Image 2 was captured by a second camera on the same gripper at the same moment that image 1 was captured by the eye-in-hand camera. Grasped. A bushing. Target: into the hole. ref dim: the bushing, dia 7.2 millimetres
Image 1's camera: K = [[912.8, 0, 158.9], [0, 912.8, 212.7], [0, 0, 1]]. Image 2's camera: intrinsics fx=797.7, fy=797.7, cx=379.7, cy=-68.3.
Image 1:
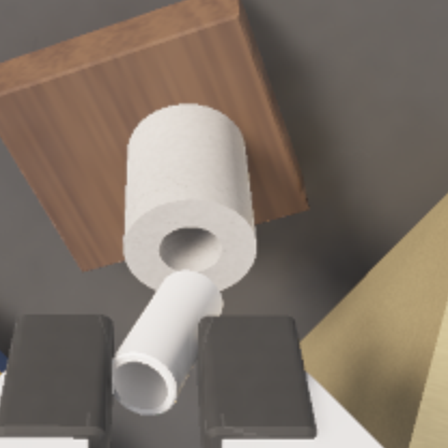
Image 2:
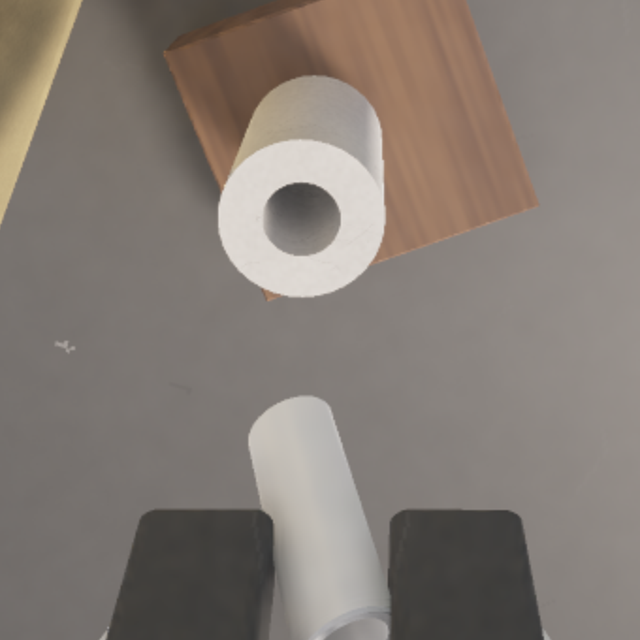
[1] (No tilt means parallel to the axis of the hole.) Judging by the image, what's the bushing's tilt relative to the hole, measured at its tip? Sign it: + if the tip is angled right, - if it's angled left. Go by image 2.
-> -21°
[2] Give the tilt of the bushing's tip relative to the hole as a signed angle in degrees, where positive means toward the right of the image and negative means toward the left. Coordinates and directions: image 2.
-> -21°
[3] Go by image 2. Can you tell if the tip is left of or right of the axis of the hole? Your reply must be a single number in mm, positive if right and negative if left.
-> +1.9
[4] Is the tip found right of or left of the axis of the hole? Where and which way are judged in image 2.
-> Right
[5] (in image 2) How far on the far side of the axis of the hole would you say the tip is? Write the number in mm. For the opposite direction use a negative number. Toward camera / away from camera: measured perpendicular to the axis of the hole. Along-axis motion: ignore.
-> +9.2
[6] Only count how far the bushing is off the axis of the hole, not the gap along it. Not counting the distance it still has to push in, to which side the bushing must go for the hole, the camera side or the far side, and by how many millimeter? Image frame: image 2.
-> To the camera side, 9.2 mm.
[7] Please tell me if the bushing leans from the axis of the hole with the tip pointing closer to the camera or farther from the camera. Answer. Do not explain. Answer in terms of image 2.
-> Closer
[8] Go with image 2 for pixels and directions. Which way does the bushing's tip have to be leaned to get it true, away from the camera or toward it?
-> Away
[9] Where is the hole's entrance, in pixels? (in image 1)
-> [190, 250]
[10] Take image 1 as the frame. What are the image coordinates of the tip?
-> [191, 299]
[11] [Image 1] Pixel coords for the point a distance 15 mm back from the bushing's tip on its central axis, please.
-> [144, 377]
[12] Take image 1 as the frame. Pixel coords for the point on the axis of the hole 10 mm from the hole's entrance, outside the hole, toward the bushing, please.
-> [192, 305]
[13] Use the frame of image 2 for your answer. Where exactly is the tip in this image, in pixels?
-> [290, 428]
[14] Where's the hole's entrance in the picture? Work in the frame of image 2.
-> [301, 219]
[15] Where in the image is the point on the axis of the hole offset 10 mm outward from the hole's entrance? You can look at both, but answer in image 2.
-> [292, 272]
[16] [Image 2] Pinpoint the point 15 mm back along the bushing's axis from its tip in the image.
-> [343, 627]
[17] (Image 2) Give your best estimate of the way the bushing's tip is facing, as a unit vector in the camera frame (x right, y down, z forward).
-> [-0.34, -0.35, 0.87]
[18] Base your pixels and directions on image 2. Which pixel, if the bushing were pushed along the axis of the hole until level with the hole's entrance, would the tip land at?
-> [307, 302]
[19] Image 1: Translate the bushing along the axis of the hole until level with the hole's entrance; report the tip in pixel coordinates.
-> [187, 195]
